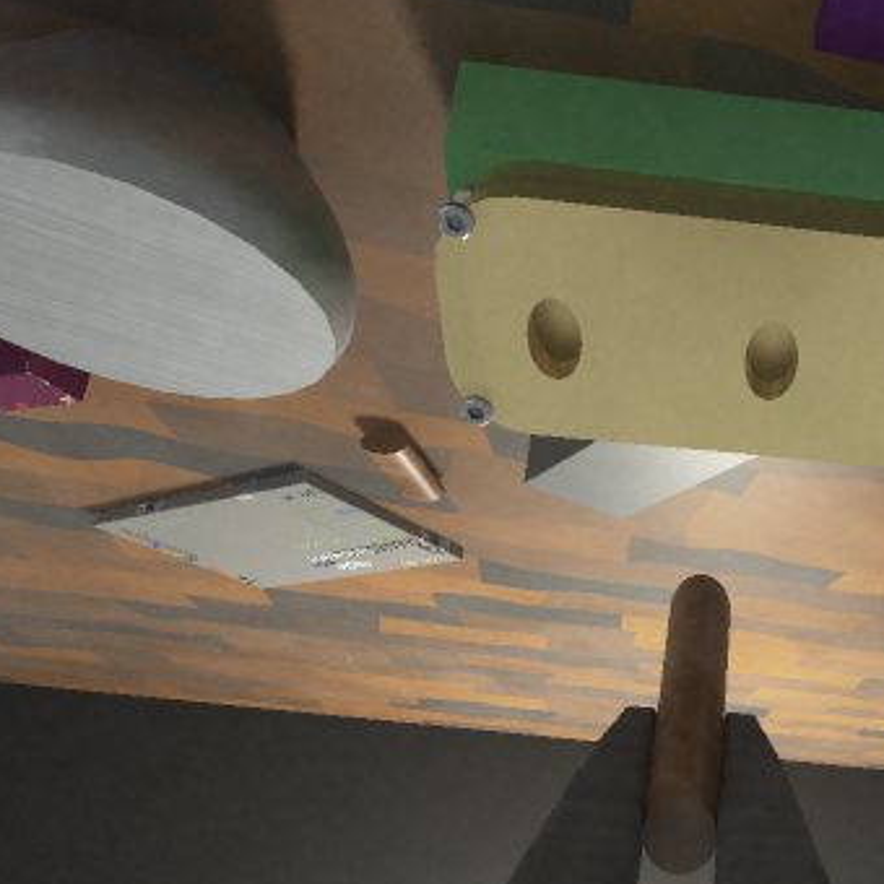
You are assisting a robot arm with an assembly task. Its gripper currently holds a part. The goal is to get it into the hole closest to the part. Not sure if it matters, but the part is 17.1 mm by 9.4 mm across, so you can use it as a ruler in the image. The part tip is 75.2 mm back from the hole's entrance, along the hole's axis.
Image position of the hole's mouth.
[771, 361]
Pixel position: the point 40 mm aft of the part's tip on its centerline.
[679, 835]
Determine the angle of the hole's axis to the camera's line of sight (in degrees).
31°
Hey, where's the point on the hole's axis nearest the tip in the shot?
[764, 613]
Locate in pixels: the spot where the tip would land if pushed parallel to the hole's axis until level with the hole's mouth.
[723, 362]
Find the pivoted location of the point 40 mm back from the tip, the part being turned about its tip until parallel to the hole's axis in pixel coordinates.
[679, 835]
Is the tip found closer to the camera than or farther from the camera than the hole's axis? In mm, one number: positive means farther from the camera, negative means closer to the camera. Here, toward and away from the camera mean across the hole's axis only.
1
